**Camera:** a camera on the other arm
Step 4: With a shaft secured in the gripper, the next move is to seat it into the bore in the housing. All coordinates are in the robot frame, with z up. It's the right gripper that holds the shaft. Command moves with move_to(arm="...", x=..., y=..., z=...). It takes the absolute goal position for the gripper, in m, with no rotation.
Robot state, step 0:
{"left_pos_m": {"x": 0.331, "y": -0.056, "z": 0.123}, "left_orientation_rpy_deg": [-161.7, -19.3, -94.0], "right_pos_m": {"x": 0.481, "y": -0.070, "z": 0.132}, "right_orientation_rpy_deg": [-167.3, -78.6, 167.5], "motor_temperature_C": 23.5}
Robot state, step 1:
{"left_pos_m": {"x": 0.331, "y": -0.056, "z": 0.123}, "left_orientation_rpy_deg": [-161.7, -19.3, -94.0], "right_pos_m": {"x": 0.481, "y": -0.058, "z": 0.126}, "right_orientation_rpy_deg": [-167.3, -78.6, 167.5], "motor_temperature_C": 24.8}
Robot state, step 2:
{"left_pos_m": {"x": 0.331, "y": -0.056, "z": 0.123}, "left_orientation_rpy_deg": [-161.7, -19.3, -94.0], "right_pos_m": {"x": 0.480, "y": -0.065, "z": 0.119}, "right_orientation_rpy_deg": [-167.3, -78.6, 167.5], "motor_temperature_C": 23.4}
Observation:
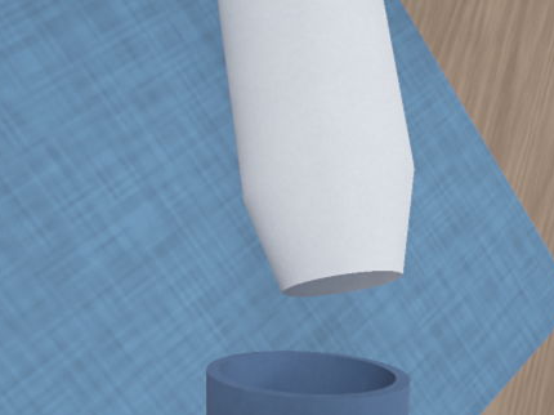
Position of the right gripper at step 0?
{"x": 0.481, "y": -0.070, "z": 0.132}

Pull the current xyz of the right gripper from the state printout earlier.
{"x": 0.480, "y": -0.065, "z": 0.119}
